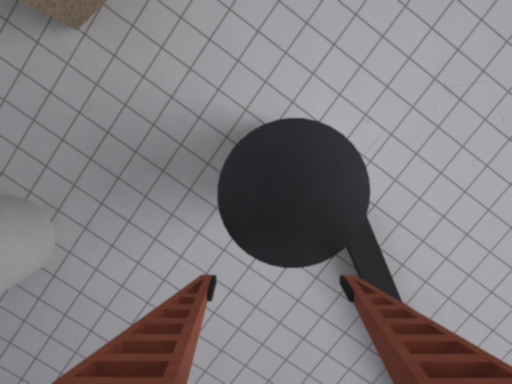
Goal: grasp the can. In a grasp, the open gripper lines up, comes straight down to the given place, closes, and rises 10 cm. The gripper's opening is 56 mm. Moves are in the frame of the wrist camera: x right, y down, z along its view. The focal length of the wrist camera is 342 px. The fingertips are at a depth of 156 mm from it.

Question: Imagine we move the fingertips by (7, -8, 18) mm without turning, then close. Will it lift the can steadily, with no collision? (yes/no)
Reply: no

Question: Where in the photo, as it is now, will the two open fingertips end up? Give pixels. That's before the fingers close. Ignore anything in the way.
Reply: (235, 253) and (345, 253)

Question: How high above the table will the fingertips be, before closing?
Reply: 100 mm

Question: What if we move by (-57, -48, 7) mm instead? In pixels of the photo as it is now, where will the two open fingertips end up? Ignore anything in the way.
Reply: (97, 174) and (215, 174)

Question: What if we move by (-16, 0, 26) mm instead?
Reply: (192, 266) and (297, 266)
